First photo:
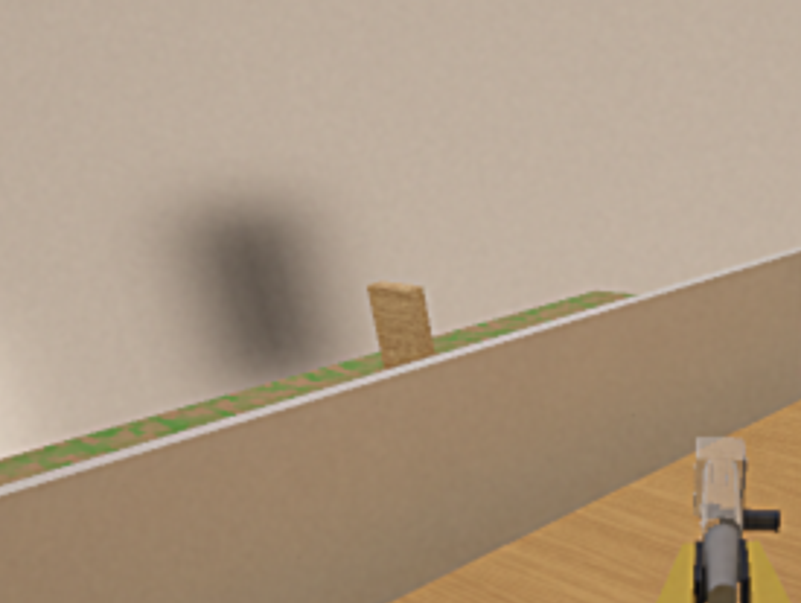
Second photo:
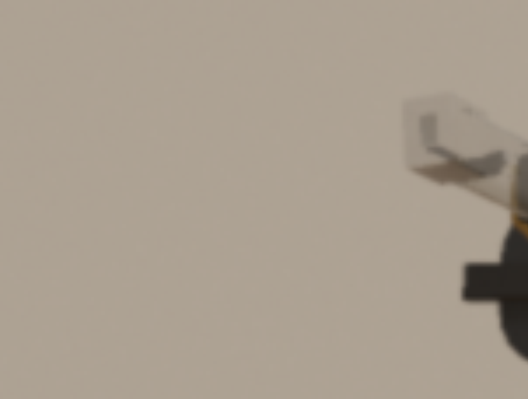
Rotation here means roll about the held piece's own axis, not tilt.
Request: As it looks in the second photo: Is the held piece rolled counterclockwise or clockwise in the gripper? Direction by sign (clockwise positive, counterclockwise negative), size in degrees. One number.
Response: -5
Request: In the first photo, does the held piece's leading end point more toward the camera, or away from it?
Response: away
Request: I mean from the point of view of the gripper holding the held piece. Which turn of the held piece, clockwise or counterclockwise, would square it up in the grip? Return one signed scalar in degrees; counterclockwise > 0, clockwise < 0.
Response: 5
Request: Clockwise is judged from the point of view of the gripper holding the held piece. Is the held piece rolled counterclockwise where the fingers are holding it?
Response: no
